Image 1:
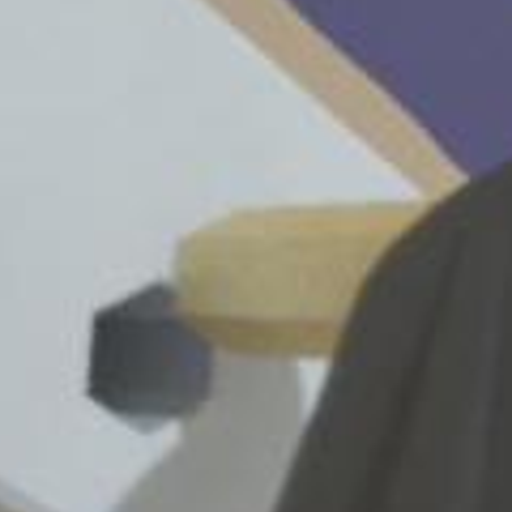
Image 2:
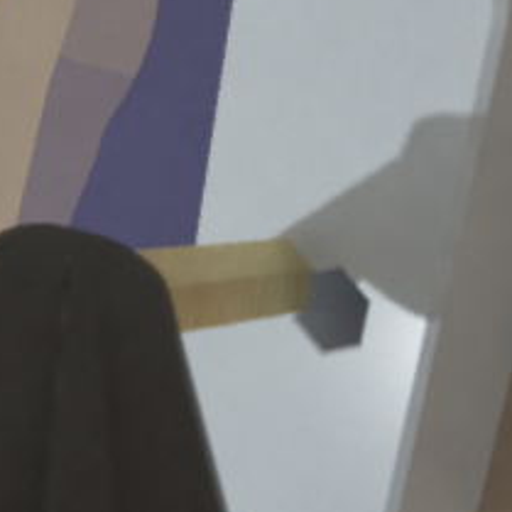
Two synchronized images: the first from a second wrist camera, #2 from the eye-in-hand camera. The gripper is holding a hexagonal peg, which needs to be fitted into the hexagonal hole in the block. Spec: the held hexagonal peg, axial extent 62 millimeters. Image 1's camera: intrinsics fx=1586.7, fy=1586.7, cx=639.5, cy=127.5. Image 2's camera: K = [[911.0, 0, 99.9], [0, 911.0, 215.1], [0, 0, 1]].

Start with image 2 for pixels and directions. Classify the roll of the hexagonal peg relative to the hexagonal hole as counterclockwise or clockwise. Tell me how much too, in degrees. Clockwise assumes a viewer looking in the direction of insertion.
clockwise, 0.2°
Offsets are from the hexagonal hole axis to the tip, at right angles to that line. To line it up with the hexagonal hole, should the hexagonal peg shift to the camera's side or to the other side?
the camera's side
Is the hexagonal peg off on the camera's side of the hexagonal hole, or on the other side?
the other side
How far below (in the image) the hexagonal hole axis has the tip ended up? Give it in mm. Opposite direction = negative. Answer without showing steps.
-6
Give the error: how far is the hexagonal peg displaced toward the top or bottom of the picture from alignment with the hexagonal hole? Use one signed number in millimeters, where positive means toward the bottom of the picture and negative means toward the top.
-6 mm
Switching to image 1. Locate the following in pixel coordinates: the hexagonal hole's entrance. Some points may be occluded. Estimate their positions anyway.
x=156, y=358
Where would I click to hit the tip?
x=230, y=280
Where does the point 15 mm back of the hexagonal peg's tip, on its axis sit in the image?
x=325, y=281
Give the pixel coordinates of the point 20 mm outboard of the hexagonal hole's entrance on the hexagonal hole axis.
x=279, y=365
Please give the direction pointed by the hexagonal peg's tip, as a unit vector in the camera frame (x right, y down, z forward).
[-0.72, 0.06, 0.69]
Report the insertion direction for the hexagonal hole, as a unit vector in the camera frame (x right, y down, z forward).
[-0.71, 0.07, 0.71]
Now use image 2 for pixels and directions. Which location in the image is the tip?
x=280, y=278
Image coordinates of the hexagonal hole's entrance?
x=329, y=310
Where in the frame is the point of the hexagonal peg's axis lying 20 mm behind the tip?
x=195, y=289
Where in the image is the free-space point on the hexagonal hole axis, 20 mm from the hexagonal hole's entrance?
x=244, y=328
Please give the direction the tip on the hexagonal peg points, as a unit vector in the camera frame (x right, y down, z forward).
[0.75, -0.04, 0.66]
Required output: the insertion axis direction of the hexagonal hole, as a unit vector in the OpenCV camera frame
[0.75, -0.06, 0.66]
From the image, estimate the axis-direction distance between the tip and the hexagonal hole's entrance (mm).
0 mm
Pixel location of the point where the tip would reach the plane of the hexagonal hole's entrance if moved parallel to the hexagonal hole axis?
x=281, y=277
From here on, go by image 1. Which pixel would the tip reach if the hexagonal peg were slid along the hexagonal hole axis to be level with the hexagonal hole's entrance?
x=229, y=280
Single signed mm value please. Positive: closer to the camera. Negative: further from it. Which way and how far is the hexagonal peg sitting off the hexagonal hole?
-7
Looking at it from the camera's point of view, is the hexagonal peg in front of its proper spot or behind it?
behind
